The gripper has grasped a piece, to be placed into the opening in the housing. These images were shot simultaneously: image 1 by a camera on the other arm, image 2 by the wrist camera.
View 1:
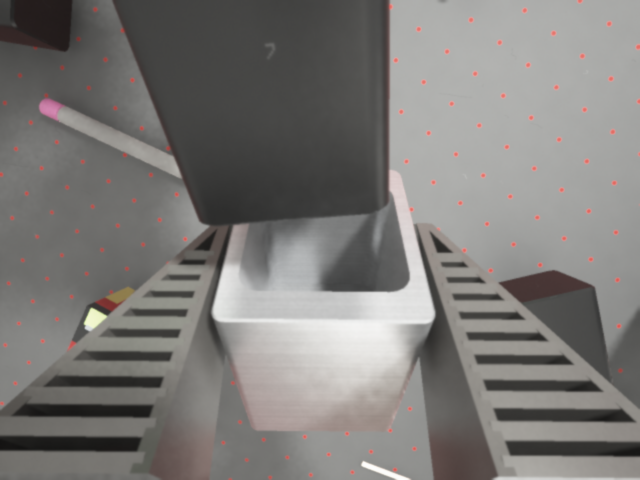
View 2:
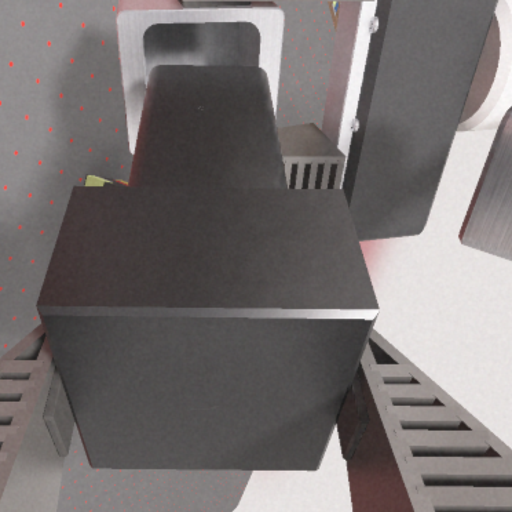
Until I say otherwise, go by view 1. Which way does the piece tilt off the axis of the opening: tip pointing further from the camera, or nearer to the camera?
nearer
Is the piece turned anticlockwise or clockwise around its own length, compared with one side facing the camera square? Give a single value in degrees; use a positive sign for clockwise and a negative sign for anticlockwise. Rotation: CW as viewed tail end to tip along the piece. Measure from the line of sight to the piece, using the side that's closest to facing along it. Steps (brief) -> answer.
Across its tip, its midline runs from (221, 181) to (376, 167)
Square to the camera, that would run from (219, 187) to (374, 161)
So it's rolled about 9° clockwise
Answer: +9
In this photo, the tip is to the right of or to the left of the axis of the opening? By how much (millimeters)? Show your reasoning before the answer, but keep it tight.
Tip at (297, 174), opening at (324, 230)
Gap along the axis ≈ 17.2 mm
Pushed straight in, it lands at (300, 230)
Its miss has a component of 24.2 px to the left
Scale that way ≈ 3.9 px/mm
Offset = 24.2 / 3.9 = 6.2 mm
Answer: 6.2 mm left
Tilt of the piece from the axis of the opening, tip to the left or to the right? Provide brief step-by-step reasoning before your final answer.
Tip at (297, 174)
30 mm back along its center line: (271, 21)
If it were straight, that would be at (290, 24)
The difference has a component of 20.7 px to the left
At about 5.89 px/mm, that's 20.7 / 5.89 = 3.5 mm
Its tail end leans asin(3.5 / 30) = 7° that way, so its tip points to the right
Answer: right
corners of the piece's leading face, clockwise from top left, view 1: (236, 147), (369, 134), (385, 212), (201, 227)
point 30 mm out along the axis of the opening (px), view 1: (326, 120)
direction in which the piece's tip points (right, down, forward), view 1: [0.11, 0.77, 0.62]
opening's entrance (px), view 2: (202, 87)
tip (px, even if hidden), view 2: (207, 122)
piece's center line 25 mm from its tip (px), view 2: (207, 162)
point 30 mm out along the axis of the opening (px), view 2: (211, 117)
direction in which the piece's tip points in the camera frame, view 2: [0.01, -0.75, 0.66]
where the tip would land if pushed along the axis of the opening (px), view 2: (202, 105)
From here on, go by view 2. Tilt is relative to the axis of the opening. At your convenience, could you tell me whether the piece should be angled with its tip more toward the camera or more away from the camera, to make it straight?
Away
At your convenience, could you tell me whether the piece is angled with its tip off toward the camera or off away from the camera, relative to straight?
Toward
